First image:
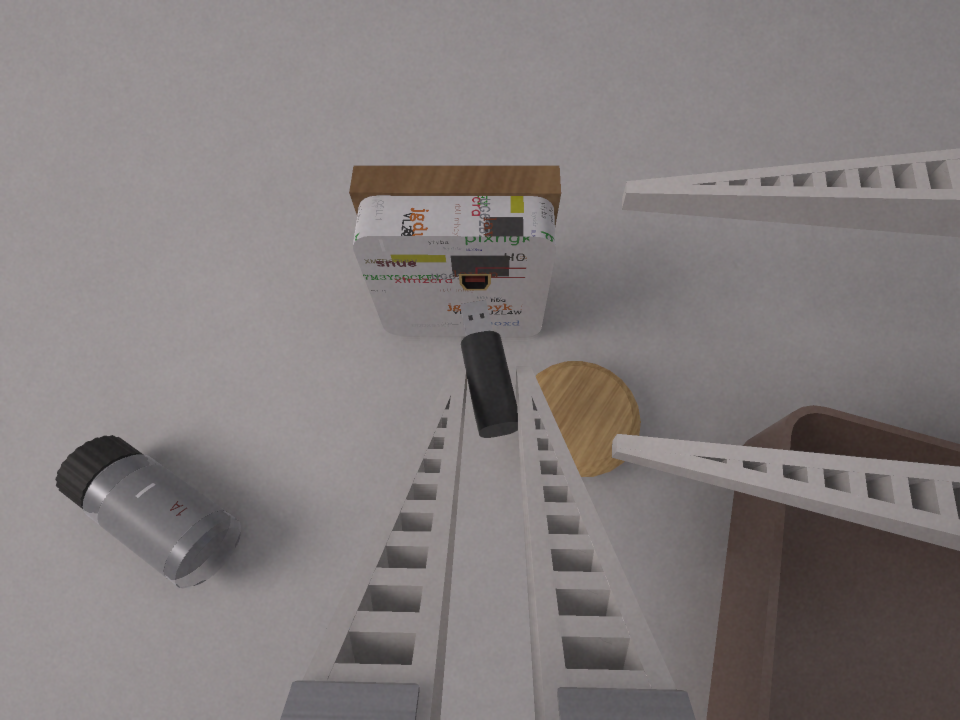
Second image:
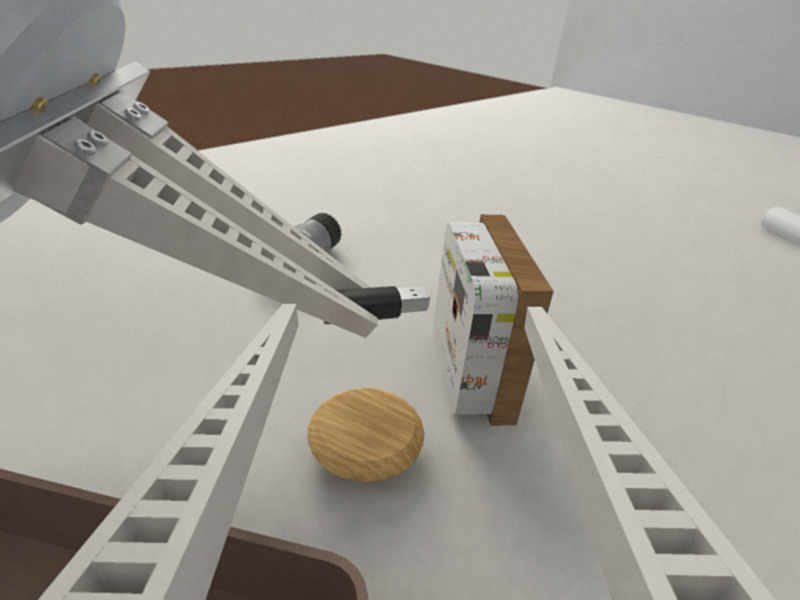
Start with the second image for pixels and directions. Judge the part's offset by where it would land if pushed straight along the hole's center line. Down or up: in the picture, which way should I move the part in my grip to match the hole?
down
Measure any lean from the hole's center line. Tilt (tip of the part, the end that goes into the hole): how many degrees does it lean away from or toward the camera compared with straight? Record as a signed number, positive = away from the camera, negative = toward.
11°
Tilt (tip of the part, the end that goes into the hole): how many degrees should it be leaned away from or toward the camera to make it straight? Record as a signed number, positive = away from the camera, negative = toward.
-11°
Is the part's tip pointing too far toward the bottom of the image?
No
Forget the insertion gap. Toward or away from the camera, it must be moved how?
Away from the camera
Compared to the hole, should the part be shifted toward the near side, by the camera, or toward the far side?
Toward the far side, 2.2 mm.
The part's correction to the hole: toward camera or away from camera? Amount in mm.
Away from camera, 2.2 mm.
